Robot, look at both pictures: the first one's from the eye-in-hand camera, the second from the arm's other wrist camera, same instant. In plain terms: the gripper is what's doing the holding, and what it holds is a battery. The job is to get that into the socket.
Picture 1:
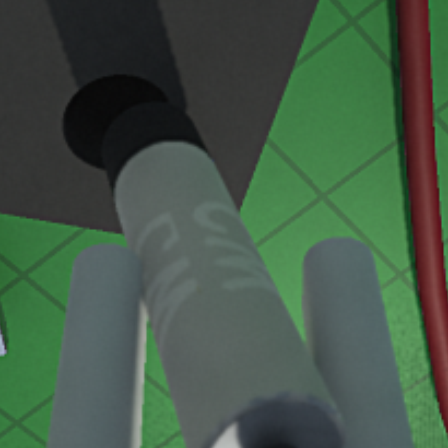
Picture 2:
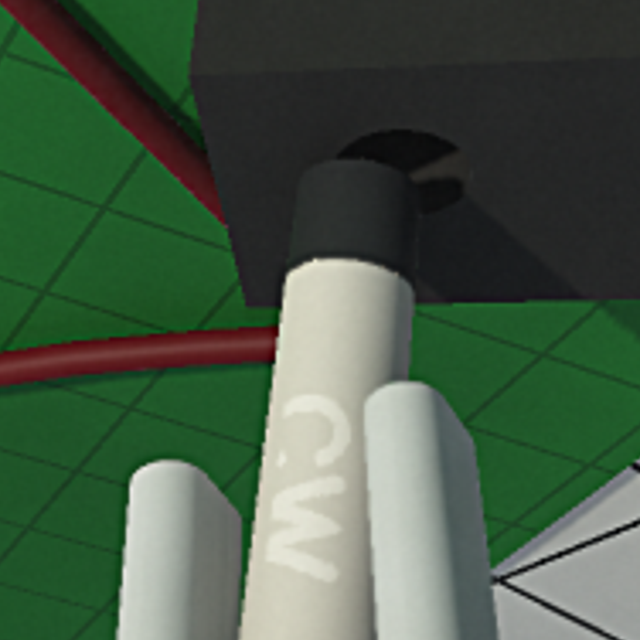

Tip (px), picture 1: [149, 145]
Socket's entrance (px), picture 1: [118, 123]
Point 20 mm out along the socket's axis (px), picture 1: [128, 246]
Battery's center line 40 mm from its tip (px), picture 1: [257, 418]
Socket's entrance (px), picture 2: [402, 174]
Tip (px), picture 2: [359, 187]
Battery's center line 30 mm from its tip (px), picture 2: [322, 563]
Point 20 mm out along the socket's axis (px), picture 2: [402, 391]
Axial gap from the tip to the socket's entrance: 2 mm
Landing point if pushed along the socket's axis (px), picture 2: [360, 170]
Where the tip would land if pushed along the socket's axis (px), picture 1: [148, 135]
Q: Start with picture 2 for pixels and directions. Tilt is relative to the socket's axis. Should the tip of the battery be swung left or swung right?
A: It should be swung left.
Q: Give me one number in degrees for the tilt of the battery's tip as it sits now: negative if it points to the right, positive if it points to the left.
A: -4°
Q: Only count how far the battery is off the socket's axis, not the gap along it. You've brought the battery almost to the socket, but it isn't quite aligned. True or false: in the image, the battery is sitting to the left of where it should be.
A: True
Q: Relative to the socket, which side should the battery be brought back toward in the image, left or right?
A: Right
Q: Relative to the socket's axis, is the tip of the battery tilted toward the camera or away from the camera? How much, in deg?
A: Toward, 7 degrees
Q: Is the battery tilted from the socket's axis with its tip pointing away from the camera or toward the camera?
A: Toward
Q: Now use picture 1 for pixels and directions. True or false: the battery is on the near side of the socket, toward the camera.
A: False
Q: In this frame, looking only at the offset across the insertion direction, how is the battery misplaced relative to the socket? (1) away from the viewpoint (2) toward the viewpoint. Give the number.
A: 1
